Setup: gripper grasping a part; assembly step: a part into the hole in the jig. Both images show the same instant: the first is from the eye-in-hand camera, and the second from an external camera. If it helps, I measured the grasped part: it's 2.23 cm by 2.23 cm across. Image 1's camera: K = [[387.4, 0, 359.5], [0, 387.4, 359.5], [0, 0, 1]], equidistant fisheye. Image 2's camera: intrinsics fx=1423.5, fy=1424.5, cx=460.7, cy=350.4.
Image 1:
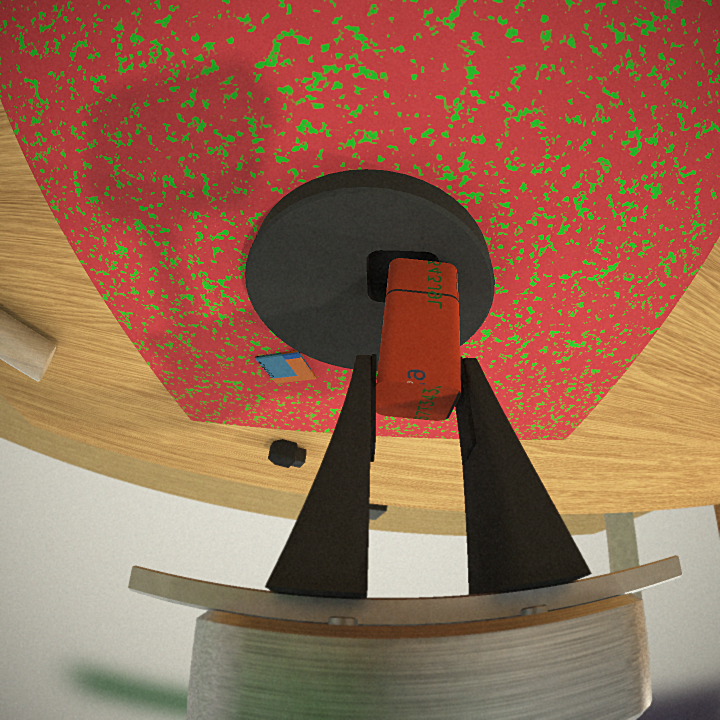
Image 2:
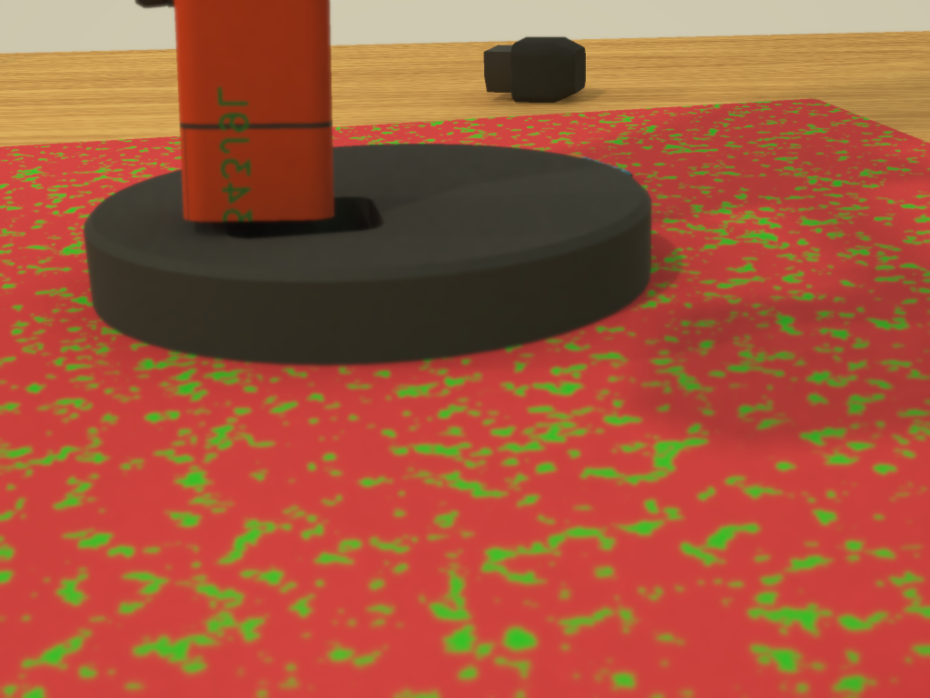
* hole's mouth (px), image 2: (302, 216)
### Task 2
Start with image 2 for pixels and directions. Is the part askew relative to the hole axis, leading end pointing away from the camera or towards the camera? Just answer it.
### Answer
towards
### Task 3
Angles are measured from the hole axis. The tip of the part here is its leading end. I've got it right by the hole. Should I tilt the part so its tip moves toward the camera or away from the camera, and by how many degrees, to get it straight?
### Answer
Tip away from the camera, 4°
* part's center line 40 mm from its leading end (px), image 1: (416, 389)
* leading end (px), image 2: (259, 209)
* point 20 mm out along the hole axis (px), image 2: (293, 86)
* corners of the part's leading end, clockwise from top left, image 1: (389, 256), (459, 264), (447, 308), (386, 301)
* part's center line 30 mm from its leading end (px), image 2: (253, 9)
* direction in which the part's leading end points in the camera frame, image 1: [0.12, -0.85, 0.52]
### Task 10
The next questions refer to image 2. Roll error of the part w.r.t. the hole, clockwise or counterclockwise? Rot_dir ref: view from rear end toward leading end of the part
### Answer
clockwise
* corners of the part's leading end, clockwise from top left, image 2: (190, 200), (329, 198), (335, 219), (182, 221)
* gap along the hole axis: 1.4 mm
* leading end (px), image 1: (420, 283)
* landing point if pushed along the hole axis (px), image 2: (260, 218)
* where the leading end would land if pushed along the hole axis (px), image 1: (420, 281)
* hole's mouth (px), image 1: (401, 278)
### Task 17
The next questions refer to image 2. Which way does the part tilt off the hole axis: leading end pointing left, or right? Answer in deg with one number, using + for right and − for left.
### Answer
-3
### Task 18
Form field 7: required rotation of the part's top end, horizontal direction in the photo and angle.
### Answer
Left, 3°
